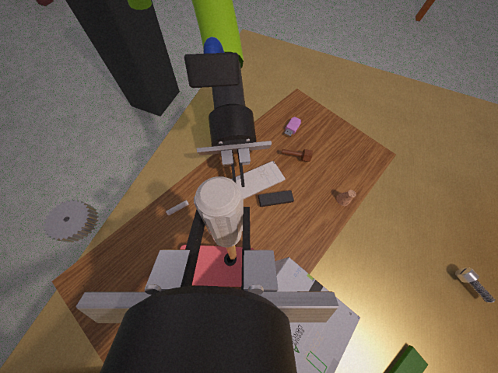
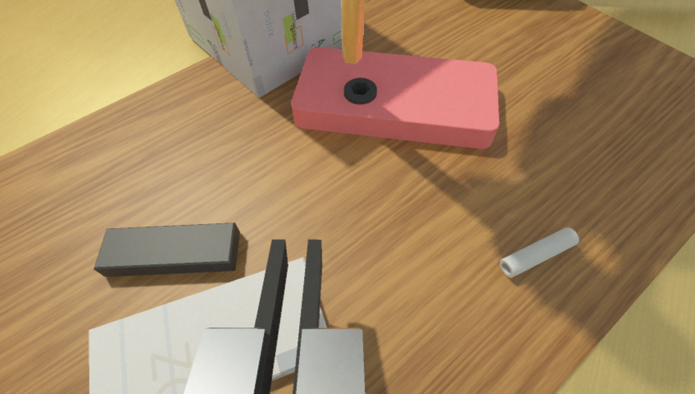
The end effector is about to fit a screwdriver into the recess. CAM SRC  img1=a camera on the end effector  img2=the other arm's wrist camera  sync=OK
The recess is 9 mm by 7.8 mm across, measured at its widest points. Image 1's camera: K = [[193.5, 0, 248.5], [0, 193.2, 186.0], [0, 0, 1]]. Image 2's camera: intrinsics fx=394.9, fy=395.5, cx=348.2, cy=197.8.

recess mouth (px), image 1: [230, 259]
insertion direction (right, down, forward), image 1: [-0.06, 0.41, 0.91]
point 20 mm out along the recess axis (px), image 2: [360, 51]
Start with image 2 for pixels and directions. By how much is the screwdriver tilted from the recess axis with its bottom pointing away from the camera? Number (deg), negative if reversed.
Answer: 7
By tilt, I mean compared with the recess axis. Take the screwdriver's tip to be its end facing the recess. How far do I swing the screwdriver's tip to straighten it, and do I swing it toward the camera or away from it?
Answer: 7°, toward the camera
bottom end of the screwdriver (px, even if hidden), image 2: [351, 57]
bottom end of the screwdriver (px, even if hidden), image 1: [232, 255]
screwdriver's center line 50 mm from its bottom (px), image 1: [230, 244]
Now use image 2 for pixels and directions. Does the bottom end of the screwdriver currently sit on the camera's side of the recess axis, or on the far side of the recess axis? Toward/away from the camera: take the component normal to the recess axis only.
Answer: camera's side
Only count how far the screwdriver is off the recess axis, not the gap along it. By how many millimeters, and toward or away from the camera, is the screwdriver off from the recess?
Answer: 2.0 mm toward the camera.
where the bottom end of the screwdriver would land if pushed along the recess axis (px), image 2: [352, 91]
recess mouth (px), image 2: [360, 88]
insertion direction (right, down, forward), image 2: [0.02, 0.53, 0.85]
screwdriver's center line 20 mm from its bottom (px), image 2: [352, 16]
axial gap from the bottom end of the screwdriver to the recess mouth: 18.5 mm
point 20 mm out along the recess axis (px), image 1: [229, 257]
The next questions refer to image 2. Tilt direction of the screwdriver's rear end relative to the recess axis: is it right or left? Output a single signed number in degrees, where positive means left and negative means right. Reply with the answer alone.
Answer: -2
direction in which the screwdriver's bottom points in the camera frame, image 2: [-0.01, 0.43, 0.90]
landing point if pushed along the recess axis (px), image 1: [233, 256]
